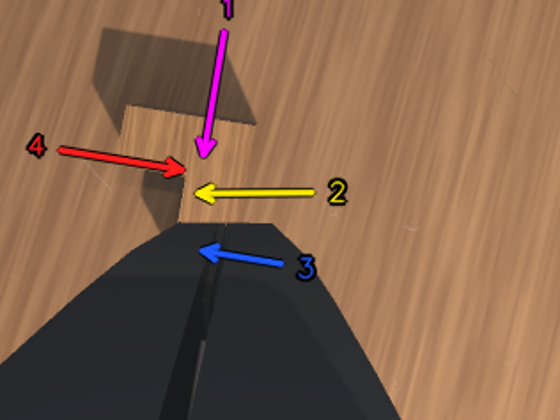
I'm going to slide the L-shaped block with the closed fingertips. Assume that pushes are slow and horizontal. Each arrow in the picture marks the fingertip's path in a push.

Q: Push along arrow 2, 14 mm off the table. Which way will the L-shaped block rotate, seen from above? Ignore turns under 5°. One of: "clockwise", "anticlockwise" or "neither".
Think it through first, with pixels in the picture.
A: The push goes from (311, 192) to (198, 193).
In the picture, it goes mostly left.
The center of mass is at (198, 180).
The push's line passes below the center of mass.
Pushing left, below the center of mass, turns it clockwise.
Answer: clockwise
